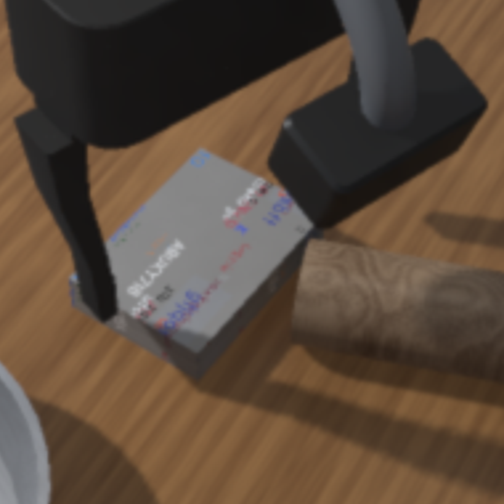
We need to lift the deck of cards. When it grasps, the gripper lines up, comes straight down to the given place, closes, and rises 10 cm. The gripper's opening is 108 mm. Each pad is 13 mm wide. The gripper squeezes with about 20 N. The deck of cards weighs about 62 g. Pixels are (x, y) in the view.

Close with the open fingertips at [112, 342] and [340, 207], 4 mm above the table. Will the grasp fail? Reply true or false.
false
